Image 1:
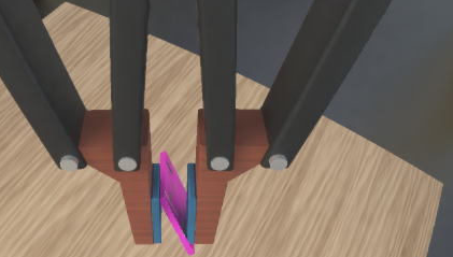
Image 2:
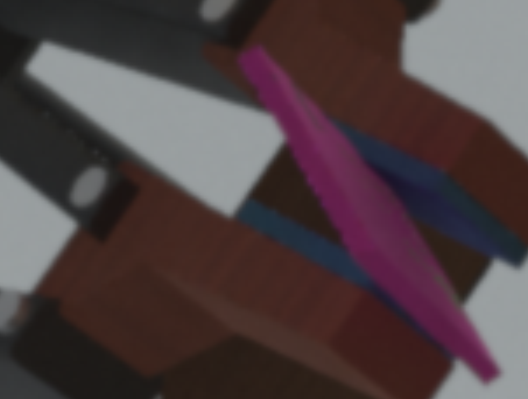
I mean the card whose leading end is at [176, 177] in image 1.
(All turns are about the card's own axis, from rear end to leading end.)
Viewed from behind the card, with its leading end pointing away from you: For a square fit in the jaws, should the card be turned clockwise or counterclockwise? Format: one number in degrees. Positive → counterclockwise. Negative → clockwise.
-24

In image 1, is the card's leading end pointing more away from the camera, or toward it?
away
